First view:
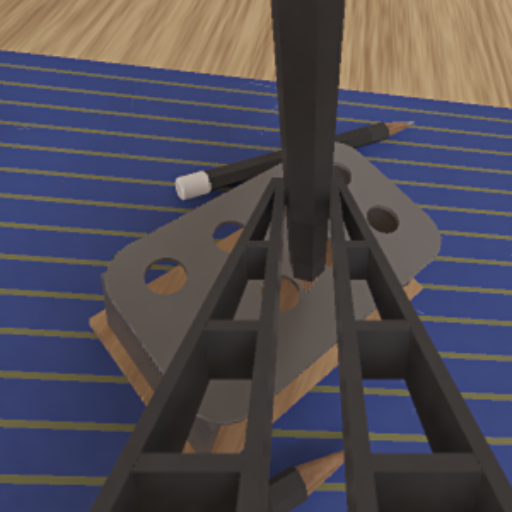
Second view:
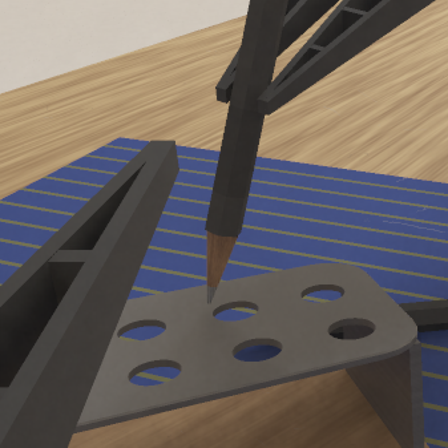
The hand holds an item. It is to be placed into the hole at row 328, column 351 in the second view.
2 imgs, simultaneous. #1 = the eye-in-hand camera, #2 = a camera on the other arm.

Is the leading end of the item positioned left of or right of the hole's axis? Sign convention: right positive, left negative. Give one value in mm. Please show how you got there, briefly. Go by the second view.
Leading end at [208, 303], hole at [351, 328]
Gap along the axis ≈ 1.5 mm
Pushed straight in, it lands at [209, 308]
Its miss has a component of 140.5 px left
Scale that way ≈ 4.04 px/mm
Offset = 140.5 / 4.04 = 34.8 mm
Answer: -34.8

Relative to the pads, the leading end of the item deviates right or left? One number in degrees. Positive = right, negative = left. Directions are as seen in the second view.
0

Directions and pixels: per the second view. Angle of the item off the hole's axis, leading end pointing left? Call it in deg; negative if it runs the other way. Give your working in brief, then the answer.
Leading end at [208, 303]
50 mm back along its center line: [245, 116]
If it were straight, that would be at [190, 114]
The difference has a component of 55.0 px right
At about 4.14 px/mm, that's 55.0 / 4.14 = 13.3 mm
Its rear end leans asin(13.3 / 50) = 15° that way, so its leading end points left
Answer: +15

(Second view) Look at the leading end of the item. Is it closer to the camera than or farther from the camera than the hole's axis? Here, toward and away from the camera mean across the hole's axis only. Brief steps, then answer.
The second view: leading end at [208, 303], hole at [351, 328]
The first view: leading end at [307, 291], hole at [165, 275]
Let g be the gap along the axis, d the offset away from the second view's camera, and s the offset to the right in the second view
s ≈ -34.8 mm
In the second view it looks 9.2 mm out along the axis: 0.9 g + 0.44 d + 0.04 s = 9.2
In the first view it looks -4.5 mm out along the axis: 0.48 g - 0.81 d - 0.33 s = -4.5
Solving: g = 1.6 mm, d = 20.7 mm
Answer: farther

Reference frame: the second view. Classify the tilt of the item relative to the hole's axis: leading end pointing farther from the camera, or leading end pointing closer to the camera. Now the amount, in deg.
2° closer

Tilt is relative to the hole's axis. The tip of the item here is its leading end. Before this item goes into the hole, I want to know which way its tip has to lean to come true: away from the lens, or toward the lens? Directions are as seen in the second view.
Away from the lens
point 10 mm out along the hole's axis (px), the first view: [166, 257]
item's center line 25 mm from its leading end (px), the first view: [307, 257]
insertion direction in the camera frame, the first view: [-0.22, 0.64, 0.74]
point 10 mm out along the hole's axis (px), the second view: [349, 290]
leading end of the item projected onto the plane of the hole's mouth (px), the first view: [306, 293]

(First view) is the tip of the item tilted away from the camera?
yes
